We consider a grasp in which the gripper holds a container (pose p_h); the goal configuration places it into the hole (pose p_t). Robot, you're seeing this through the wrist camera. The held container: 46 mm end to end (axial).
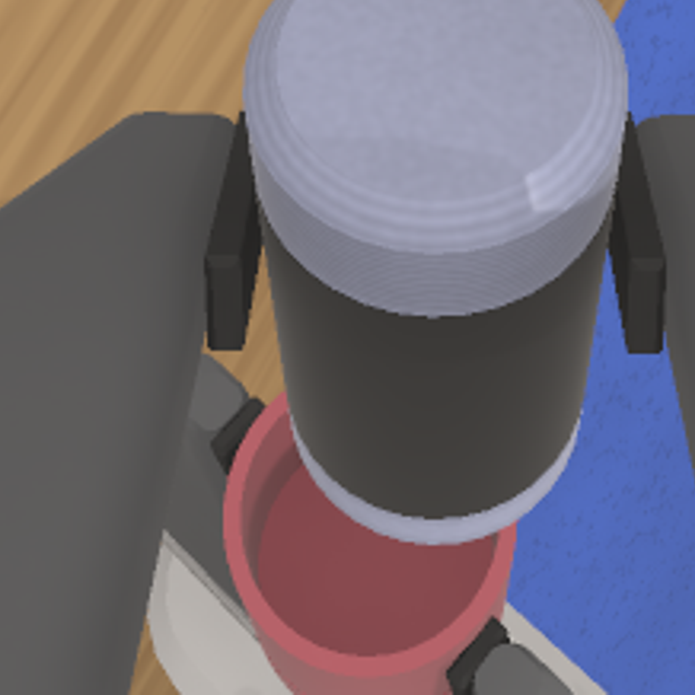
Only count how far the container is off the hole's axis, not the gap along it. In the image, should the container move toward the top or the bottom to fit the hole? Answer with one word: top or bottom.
bottom
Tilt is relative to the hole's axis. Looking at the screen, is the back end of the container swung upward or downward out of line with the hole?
upward
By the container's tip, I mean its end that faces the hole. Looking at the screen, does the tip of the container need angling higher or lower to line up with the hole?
Higher
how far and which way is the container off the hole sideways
5.7 mm right
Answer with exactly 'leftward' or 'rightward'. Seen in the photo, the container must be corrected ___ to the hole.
leftward
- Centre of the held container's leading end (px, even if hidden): (434, 401)
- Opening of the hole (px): (370, 508)
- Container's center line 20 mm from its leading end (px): (435, 274)
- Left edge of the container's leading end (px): (317, 401)
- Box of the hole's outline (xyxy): [241, 375, 500, 655]
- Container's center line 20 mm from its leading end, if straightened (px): (435, 308)
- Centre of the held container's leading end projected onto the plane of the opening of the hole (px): (433, 498)
